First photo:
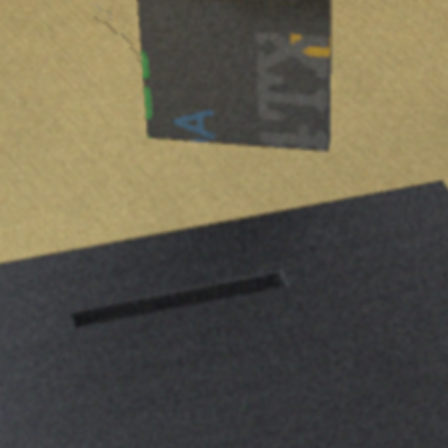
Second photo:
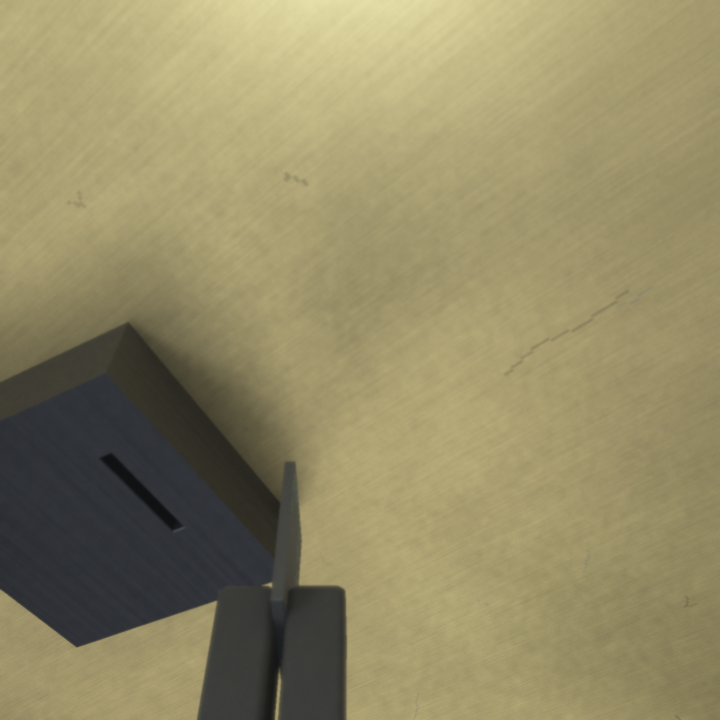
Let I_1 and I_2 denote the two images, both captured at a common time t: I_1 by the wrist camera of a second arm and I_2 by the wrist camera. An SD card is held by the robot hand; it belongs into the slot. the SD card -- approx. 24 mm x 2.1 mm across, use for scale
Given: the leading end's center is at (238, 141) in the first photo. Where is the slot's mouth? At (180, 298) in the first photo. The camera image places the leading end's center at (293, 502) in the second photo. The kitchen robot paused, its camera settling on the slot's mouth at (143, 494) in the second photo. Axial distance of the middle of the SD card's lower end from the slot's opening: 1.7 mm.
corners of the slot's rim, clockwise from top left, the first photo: (71, 311), (279, 270), (287, 285), (76, 327)
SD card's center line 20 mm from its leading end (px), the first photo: (233, 2)
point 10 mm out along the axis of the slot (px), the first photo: (175, 226)
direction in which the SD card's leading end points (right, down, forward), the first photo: [0.04, 0.81, 0.59]
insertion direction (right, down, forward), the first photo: [0.04, 0.81, 0.59]
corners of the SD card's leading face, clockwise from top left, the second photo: (284, 460), (295, 460), (301, 540), (292, 540)
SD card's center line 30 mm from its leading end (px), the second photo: (282, 631)
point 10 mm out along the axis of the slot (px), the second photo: (132, 532)
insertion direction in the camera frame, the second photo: [-0.01, -0.60, 0.80]
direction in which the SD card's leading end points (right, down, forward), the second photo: [-0.01, -0.60, 0.80]
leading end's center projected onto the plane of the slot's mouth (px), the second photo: (294, 496)
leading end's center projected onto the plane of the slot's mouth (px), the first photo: (238, 152)

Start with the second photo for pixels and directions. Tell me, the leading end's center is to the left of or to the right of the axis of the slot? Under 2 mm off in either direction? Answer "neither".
right

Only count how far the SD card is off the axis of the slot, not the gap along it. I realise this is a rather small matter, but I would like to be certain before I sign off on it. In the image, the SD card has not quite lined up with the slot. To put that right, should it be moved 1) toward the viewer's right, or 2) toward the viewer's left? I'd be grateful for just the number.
2

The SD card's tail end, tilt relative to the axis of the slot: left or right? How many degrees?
0 degrees

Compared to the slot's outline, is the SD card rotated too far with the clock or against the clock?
with
